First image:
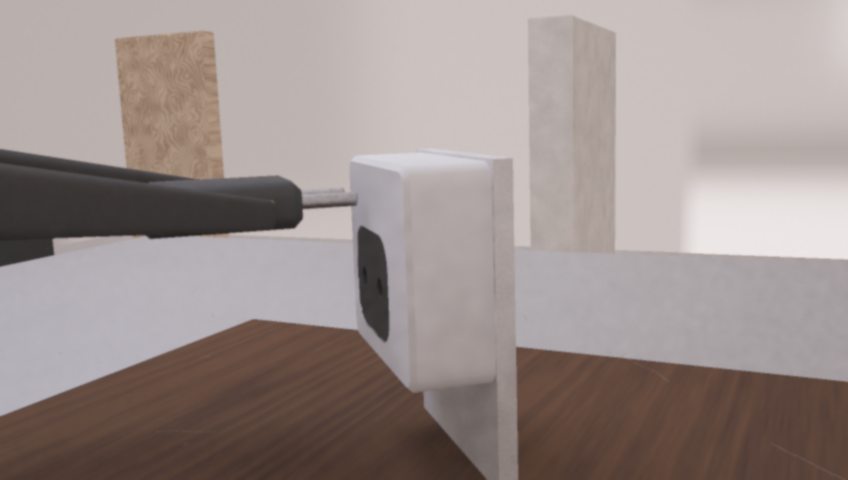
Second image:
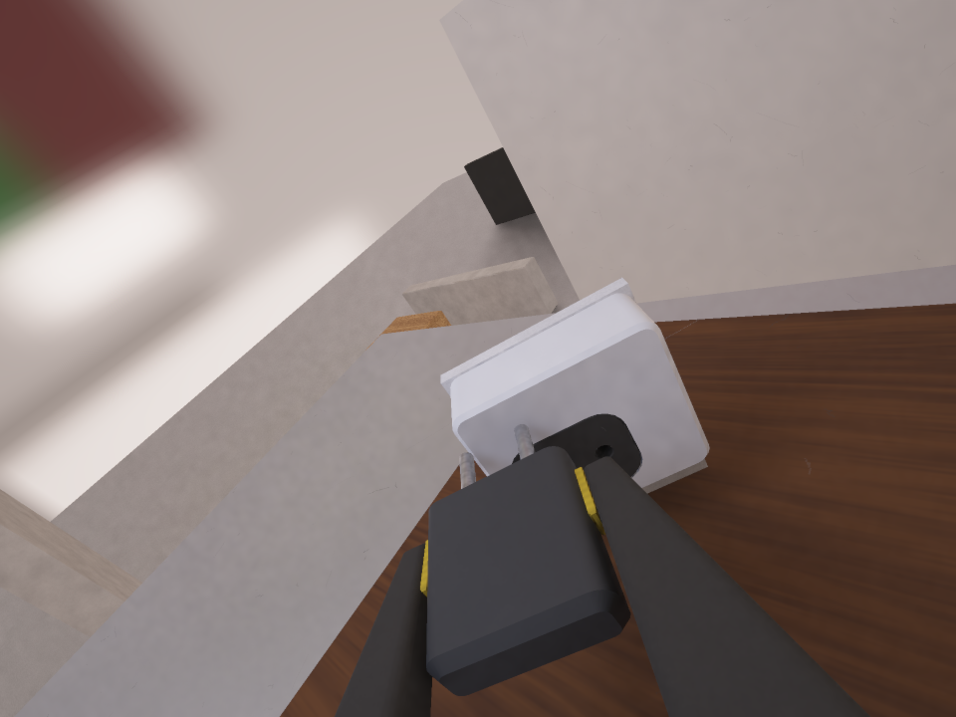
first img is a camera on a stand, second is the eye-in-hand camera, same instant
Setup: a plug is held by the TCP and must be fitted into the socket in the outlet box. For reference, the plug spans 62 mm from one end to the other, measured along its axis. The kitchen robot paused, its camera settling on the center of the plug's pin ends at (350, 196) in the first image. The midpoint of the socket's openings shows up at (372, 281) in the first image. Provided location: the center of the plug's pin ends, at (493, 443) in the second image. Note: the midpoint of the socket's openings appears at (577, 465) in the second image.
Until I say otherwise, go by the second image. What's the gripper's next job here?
Move the plug 23.1 mm right and 18.9 mm away from the camera. Then slide it straight in.
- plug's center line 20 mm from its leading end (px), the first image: (286, 200)
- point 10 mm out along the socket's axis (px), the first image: (338, 285)
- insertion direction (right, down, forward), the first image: [0.96, -0.08, 0.29]
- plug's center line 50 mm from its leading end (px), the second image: (518, 596)
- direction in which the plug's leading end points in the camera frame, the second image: [-0.07, -0.48, 0.88]
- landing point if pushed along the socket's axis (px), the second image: (492, 439)
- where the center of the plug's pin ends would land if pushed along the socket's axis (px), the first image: (355, 196)
